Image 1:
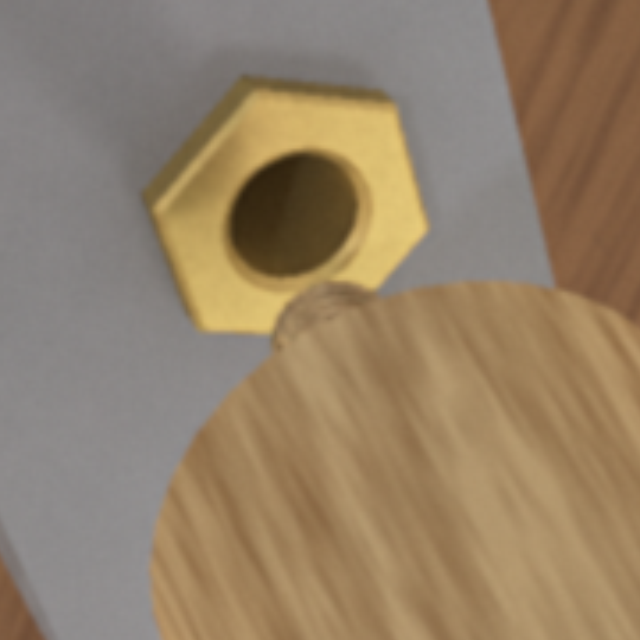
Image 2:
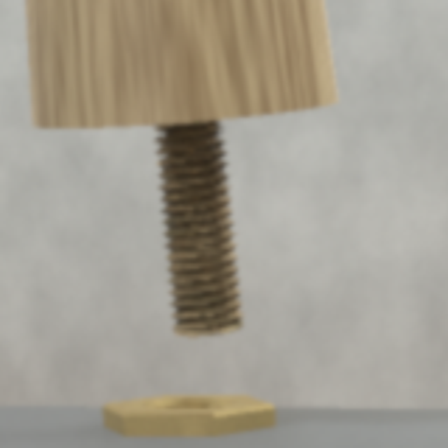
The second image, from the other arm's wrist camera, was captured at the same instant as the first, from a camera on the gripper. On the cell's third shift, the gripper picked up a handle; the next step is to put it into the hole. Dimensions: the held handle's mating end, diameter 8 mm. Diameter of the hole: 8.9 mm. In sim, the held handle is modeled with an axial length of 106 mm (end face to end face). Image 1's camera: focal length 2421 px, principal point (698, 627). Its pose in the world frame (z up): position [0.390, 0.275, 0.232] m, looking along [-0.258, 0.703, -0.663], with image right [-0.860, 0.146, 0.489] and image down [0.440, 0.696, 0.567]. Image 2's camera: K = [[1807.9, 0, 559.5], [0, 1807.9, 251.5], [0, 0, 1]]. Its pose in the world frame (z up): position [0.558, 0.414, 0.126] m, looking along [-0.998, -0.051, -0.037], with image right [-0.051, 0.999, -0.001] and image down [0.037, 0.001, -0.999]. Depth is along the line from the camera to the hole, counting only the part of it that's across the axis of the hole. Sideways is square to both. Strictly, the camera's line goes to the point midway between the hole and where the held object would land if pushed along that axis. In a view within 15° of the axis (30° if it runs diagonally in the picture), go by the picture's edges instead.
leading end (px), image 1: (330, 333)
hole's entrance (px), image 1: (298, 221)
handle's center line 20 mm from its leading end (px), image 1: (423, 505)
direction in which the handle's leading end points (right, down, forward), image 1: [-0.37, -0.57, 0.73]
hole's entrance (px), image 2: (189, 403)
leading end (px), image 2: (209, 329)
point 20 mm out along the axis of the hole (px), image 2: (187, 223)
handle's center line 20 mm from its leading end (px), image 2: (191, 148)
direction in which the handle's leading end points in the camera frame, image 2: [0.07, 0.99, 0.15]
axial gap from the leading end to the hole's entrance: 8 mm
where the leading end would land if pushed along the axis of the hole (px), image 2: (209, 405)
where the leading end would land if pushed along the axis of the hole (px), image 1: (280, 270)
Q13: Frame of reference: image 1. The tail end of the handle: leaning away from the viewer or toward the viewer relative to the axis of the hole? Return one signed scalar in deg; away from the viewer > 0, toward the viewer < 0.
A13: -5
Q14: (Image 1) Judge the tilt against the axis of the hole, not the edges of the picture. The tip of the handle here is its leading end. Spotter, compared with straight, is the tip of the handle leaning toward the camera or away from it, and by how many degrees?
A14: Away from the camera, 5°
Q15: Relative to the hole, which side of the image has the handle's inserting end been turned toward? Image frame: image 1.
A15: Right
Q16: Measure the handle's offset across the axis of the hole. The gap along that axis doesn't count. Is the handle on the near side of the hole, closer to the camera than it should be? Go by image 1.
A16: No
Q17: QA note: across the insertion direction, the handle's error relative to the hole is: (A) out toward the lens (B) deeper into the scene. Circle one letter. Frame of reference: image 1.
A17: B
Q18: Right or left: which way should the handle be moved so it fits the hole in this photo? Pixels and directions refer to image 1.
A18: right
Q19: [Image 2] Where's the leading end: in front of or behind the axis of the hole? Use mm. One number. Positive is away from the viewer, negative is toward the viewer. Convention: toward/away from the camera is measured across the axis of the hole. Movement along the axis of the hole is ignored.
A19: -3
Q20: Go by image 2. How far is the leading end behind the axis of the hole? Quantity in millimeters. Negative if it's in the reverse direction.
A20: -3
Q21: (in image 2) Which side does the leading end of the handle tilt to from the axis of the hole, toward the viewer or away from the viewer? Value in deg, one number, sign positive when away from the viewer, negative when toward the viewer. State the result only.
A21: 6
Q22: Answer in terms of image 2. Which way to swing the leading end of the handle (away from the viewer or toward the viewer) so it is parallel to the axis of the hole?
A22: toward
